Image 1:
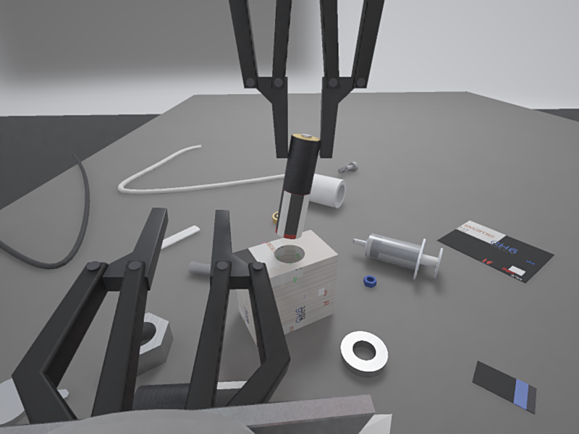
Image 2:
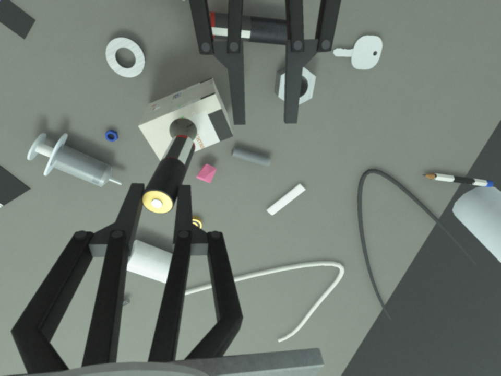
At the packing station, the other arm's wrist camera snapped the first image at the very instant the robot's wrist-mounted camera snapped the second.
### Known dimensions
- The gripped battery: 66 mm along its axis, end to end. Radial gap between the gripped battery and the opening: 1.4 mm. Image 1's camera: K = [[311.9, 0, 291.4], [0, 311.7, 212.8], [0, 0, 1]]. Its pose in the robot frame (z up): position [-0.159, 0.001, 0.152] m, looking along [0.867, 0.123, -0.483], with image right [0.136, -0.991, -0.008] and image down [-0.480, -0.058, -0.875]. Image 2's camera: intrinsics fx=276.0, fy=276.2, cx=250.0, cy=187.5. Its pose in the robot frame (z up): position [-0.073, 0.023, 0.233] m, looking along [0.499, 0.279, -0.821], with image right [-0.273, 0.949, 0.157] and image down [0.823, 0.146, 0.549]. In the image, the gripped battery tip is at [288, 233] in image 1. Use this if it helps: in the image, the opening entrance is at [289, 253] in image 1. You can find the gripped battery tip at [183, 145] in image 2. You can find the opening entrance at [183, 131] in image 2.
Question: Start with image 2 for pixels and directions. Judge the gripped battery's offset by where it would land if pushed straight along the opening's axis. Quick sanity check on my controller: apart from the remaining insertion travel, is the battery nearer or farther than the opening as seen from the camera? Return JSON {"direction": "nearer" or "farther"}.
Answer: {"direction": "farther"}

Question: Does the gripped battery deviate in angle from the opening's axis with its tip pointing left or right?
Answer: right

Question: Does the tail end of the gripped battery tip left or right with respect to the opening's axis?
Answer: left

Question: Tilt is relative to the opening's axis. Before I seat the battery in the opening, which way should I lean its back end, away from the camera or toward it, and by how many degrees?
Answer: Toward the camera, by 6 degrees.

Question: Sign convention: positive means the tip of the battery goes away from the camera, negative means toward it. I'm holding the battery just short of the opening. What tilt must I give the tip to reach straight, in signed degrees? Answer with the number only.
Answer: 6

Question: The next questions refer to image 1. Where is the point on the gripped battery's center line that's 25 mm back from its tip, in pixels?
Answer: [294, 199]

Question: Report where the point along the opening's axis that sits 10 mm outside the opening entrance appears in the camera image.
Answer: [289, 241]

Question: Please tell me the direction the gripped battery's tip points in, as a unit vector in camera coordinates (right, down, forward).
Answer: [-0.17, 0.91, 0.39]

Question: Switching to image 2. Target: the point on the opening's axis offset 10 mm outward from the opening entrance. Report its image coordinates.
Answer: [182, 136]

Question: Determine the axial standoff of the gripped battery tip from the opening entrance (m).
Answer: 0.012

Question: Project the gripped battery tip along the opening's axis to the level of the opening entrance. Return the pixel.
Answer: [183, 139]

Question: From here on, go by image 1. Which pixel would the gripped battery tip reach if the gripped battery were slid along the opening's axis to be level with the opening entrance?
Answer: [288, 248]
